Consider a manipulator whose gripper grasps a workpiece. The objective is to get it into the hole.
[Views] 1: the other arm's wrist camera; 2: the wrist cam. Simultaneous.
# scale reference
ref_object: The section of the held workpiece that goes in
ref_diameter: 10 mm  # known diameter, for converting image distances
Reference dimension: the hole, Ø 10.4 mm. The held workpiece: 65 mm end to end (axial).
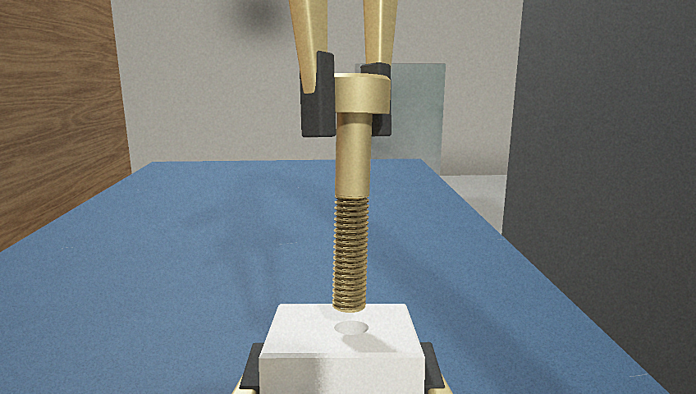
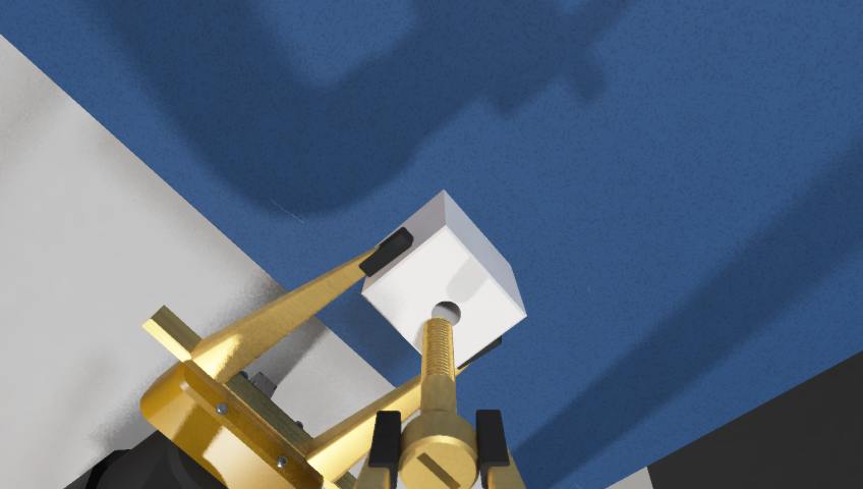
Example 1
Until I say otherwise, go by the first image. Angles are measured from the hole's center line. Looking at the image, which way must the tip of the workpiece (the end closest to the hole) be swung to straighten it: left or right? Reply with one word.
right
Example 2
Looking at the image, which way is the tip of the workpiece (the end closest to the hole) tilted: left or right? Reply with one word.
left
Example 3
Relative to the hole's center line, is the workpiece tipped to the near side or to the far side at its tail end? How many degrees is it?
1° to the near side
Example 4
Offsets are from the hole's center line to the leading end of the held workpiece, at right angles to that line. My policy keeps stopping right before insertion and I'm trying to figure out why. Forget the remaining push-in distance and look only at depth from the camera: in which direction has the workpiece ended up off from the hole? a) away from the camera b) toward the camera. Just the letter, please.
b
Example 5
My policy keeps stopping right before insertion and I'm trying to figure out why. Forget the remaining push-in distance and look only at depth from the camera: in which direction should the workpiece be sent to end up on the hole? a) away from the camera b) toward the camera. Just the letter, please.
a
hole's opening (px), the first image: [351, 327]
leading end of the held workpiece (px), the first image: [348, 306]
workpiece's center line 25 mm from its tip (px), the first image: [351, 221]
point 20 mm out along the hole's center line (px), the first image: [351, 261]
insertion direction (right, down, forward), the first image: [0.00, 0.99, 0.13]
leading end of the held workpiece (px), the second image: [437, 329]
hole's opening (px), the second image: [446, 314]
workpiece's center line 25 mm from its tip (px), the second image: [438, 372]
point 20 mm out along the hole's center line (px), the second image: [447, 343]
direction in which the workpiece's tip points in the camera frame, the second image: [0.01, -0.36, 0.93]
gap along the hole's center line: 7.7 mm
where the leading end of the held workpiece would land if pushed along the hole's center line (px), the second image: [437, 318]
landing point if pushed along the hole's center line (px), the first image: [349, 331]
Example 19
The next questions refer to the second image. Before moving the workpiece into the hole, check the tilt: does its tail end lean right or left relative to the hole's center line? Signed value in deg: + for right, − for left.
0
